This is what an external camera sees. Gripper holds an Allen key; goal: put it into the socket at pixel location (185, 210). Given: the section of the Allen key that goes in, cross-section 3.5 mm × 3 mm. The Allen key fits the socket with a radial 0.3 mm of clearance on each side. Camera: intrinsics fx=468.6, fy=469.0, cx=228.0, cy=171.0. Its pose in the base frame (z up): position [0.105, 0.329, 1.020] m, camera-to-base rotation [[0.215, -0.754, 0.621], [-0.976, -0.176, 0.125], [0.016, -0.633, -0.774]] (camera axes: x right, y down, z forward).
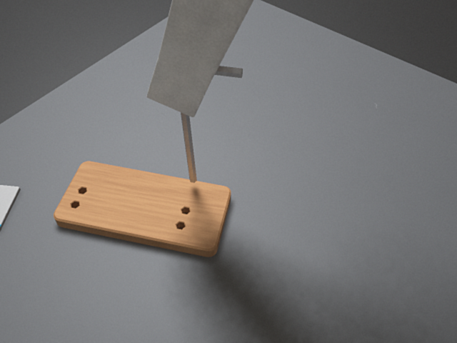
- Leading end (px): (193, 180)
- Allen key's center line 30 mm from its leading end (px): (187, 134)
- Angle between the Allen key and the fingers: 21.9°
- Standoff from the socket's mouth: 4 mm
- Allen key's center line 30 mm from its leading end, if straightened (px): (190, 134)
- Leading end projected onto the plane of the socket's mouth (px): (193, 185)
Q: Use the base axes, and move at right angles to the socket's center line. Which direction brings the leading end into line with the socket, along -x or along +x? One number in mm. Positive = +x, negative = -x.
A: -14
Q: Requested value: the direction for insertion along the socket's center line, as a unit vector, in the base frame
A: [0.00, 0.00, -1.00]
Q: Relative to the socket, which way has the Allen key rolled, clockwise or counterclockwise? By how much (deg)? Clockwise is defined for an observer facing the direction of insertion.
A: Unclear from this view: probably between 9.0° clockwise and 27.0° counterclockwise. A closer look or another angle would help.
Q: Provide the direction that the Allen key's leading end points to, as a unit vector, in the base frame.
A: [0.00, -0.04, -1.00]
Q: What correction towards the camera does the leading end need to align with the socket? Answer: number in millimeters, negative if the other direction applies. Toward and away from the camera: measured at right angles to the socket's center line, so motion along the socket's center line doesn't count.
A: 13
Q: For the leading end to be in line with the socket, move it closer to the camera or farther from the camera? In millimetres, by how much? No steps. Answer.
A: Closer, 13 mm
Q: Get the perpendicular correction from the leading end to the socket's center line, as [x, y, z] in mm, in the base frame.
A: [-14.1, -0.2, 0.0]
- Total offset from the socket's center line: 14 mm
